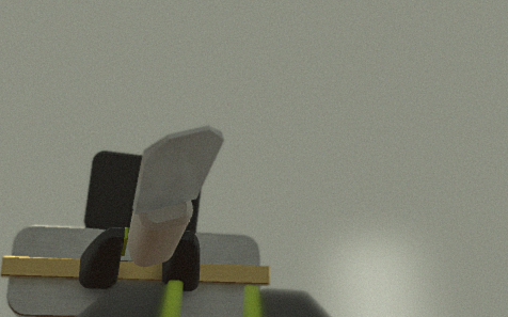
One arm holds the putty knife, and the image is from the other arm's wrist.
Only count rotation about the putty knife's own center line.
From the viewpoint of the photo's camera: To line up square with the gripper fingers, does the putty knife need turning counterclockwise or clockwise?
clockwise

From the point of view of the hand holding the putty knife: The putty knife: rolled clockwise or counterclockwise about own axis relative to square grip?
clockwise

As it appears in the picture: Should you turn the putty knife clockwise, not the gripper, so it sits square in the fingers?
yes

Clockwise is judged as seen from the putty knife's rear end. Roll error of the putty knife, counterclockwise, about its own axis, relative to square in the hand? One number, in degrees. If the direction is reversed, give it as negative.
-18
